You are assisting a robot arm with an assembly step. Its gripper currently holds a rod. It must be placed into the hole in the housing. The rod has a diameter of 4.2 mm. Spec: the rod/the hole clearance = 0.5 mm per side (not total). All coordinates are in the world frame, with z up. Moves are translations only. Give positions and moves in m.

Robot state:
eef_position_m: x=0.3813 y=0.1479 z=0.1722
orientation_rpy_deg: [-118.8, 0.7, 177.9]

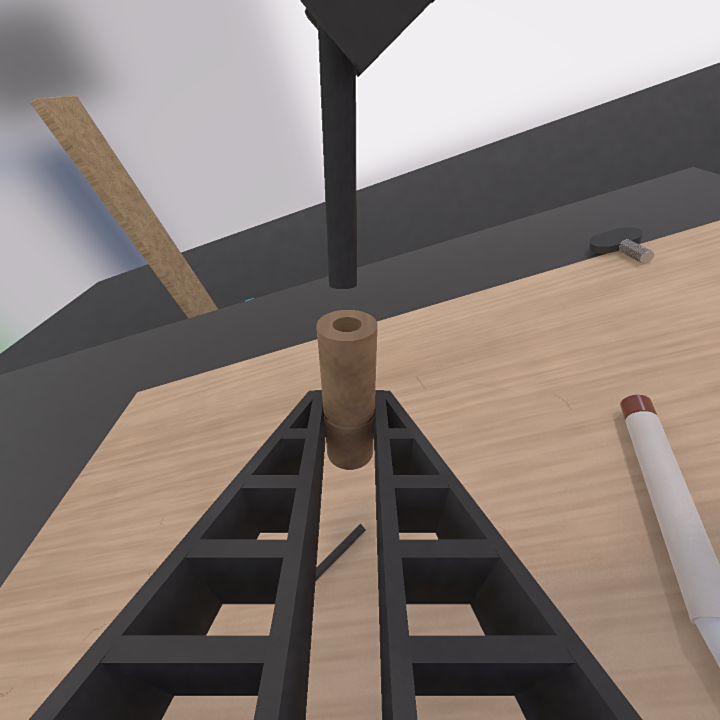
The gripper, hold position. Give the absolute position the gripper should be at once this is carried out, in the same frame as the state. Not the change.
x=0.3813 y=0.1479 z=0.1722
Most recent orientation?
[-118.8, 0.7, 177.9]
